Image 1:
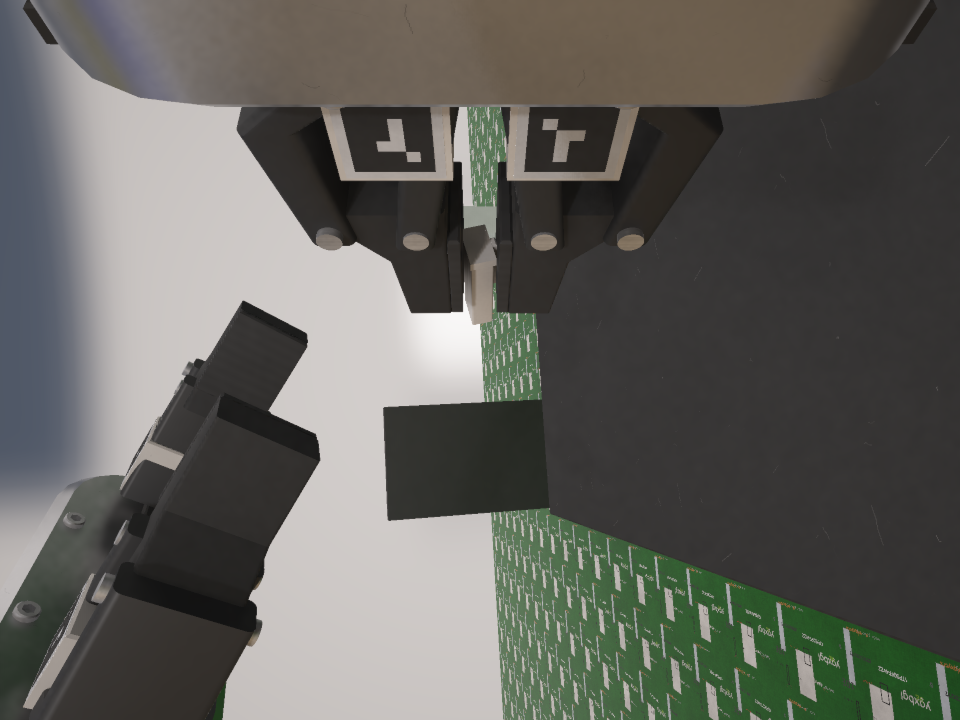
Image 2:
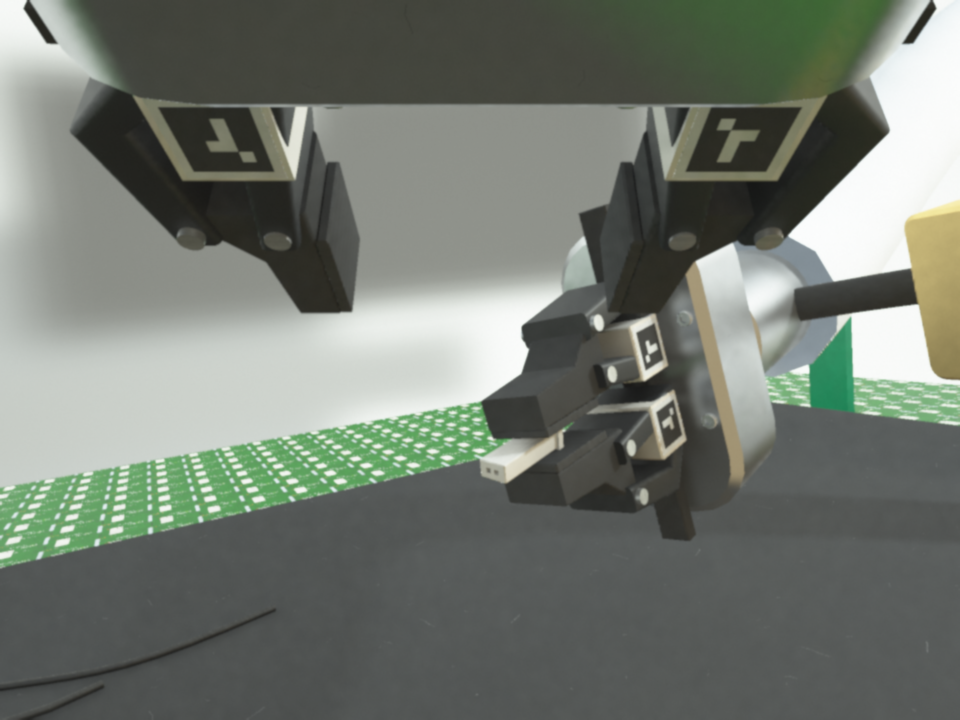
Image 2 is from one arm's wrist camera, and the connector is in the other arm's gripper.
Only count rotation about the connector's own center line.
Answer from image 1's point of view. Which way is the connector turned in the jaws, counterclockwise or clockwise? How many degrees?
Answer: 14° counterclockwise

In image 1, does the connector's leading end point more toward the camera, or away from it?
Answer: Away

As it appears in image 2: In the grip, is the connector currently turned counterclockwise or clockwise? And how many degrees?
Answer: 14° clockwise

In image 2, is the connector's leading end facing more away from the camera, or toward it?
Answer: Toward

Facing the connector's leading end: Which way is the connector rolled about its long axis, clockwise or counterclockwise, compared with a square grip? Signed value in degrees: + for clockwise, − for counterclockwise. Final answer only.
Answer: 14

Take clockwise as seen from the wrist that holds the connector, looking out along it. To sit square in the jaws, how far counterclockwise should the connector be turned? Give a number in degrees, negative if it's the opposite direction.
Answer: -14
